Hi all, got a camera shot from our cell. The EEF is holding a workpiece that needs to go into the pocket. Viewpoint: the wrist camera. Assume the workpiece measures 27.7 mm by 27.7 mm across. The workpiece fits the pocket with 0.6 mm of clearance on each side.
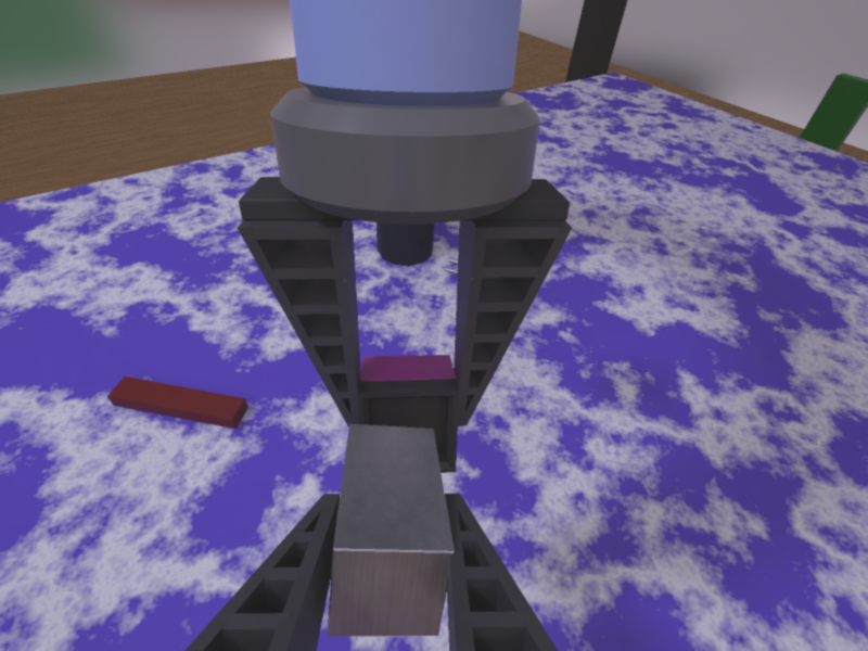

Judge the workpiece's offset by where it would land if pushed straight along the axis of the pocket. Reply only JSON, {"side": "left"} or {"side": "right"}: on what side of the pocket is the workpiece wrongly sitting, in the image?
{"side": "left"}
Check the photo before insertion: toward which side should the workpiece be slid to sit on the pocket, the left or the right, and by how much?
The right, 7.7 mm
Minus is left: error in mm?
-7.7 mm
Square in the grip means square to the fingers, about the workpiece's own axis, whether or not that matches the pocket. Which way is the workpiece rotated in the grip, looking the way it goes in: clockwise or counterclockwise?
clockwise
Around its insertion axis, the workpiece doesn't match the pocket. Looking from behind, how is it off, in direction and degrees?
Clockwise by 7°
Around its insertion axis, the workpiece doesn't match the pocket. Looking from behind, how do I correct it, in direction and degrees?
Counter-clockwise by 7°
